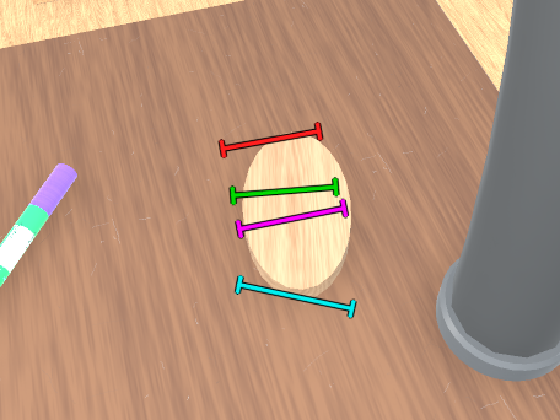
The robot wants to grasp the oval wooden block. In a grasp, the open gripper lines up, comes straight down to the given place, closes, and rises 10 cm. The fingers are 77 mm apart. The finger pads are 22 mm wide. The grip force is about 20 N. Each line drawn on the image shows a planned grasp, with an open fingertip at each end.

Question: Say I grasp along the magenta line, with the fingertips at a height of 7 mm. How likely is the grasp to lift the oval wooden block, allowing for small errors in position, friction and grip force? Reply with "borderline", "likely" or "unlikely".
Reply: unlikely
